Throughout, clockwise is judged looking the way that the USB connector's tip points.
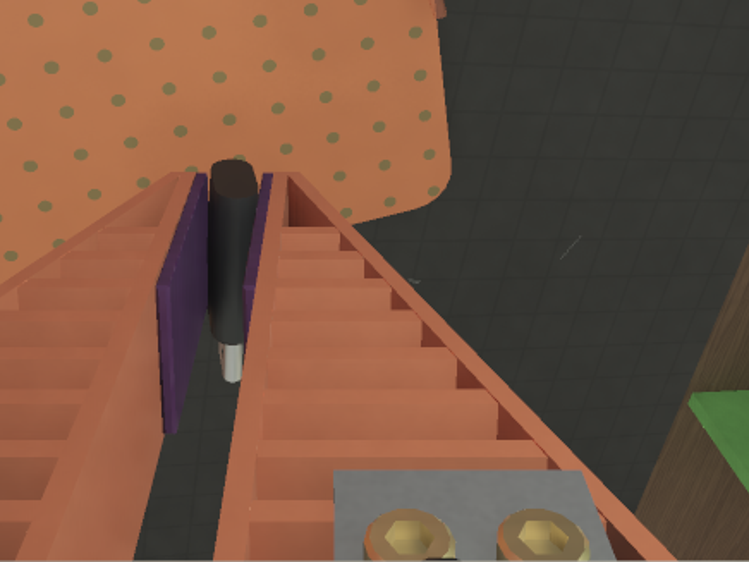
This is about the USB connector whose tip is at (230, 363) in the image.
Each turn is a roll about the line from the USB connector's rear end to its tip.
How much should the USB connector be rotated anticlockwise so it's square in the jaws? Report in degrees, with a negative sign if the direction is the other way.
-12
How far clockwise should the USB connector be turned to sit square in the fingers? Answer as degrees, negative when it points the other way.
12
